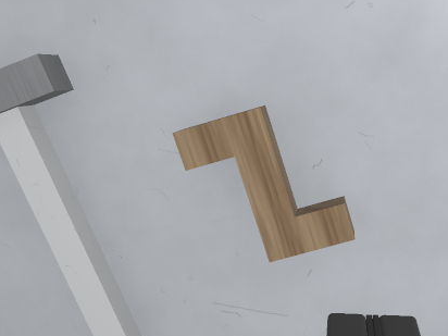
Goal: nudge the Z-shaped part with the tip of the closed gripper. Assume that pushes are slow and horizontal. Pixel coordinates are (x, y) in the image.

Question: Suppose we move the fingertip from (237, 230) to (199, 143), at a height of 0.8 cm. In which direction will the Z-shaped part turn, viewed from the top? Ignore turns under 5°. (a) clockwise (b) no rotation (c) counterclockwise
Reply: a
